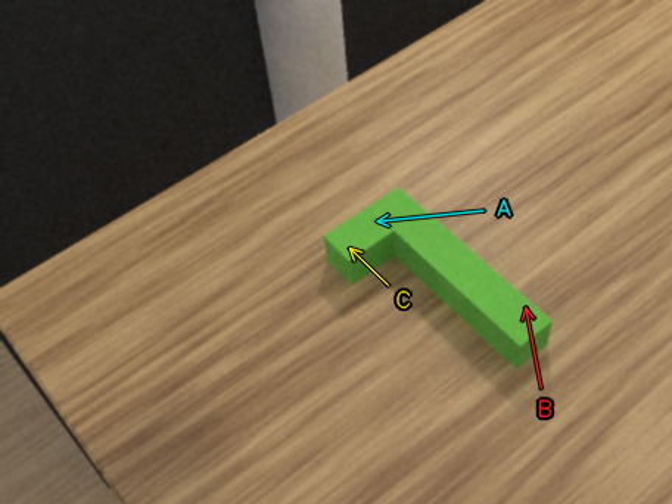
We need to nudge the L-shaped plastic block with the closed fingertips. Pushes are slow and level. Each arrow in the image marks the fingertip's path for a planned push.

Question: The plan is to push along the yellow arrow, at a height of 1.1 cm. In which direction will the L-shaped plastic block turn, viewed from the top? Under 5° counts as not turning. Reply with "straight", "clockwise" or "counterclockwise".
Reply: clockwise
